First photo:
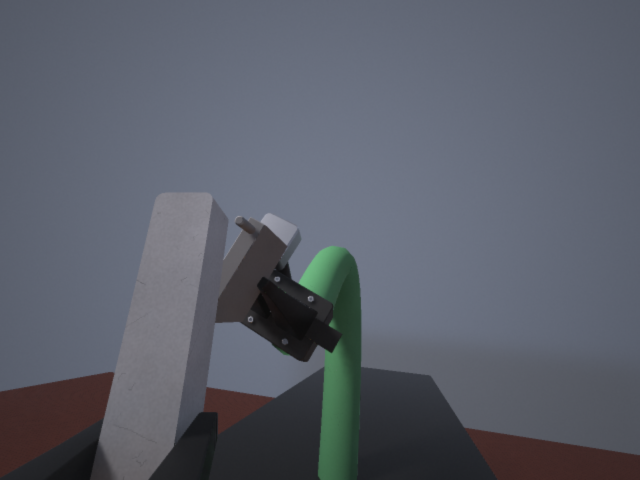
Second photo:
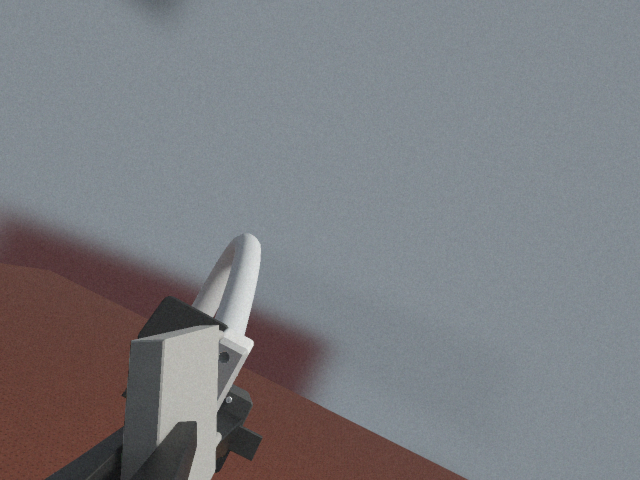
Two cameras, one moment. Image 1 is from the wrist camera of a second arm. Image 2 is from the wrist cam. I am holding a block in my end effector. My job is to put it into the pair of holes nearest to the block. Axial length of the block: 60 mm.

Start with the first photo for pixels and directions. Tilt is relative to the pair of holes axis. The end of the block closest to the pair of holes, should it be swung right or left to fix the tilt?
It should be swung right.
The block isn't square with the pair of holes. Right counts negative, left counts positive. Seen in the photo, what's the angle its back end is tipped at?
-5°
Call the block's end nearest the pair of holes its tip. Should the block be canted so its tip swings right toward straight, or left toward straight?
Right
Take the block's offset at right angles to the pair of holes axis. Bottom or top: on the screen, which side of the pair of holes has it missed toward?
top
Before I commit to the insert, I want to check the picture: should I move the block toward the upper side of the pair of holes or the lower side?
Move it toward the lower side in the picture.
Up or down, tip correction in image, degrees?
Up 8°
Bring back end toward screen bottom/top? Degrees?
Toward screen bottom, 8°
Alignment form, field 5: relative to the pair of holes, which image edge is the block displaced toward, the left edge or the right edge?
Left edge
